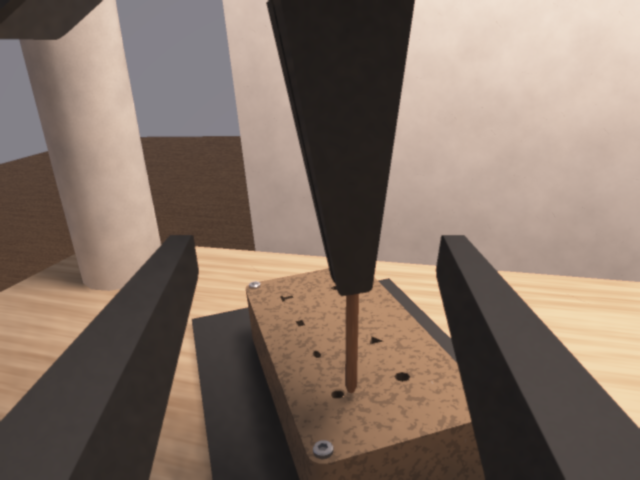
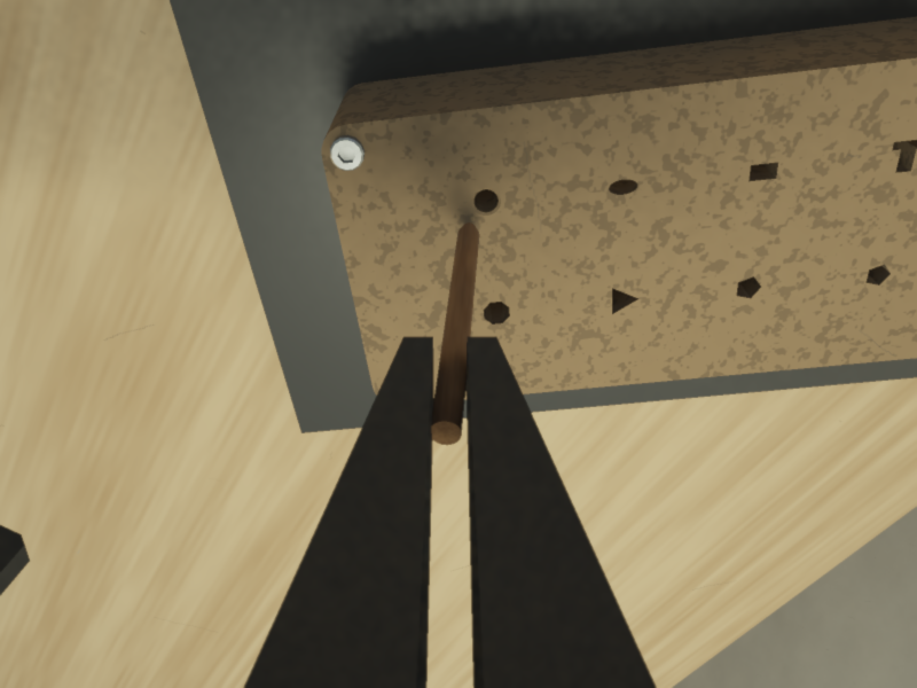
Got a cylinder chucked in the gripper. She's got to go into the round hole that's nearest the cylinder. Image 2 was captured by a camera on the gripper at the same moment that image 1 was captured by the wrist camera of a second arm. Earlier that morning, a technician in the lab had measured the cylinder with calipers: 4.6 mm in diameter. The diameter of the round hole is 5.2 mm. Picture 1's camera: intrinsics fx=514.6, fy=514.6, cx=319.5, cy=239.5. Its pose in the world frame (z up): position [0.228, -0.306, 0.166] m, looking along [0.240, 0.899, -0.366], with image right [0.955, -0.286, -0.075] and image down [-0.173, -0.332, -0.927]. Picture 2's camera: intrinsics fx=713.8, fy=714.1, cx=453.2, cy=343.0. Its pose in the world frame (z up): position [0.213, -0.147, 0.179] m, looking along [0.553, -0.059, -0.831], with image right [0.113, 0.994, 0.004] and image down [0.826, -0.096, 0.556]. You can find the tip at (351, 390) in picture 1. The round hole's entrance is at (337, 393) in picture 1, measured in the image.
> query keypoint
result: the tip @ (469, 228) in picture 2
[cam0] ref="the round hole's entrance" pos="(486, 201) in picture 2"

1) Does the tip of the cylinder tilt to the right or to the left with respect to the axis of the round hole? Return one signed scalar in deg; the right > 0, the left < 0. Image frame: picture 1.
-3.5

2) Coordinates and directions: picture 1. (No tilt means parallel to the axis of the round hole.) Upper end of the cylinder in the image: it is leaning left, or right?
right

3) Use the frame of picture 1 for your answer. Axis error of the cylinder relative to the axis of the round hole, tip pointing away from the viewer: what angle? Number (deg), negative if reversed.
3.8

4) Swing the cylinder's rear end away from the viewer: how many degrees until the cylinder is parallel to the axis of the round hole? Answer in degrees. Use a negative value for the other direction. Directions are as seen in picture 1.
3.8

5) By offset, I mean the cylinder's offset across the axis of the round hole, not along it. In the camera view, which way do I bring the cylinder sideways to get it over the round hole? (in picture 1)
To the left

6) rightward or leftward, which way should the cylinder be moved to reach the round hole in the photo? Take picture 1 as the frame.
leftward

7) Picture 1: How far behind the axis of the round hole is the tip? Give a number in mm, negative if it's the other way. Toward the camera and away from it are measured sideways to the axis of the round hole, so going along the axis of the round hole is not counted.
-3

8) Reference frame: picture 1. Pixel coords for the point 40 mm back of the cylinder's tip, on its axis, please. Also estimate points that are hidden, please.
(352, 301)

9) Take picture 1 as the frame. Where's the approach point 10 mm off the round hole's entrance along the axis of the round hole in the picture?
(335, 372)

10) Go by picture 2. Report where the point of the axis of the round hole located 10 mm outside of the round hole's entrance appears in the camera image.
(488, 221)

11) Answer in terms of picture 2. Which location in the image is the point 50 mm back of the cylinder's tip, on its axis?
(451, 378)

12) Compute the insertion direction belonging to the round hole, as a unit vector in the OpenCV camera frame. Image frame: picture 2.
[0.00, -0.56, 0.83]

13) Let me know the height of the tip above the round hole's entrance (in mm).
3 mm

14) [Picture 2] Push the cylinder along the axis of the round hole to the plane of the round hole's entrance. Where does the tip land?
(468, 222)

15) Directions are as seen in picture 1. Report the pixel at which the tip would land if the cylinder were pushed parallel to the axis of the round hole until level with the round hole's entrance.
(351, 397)
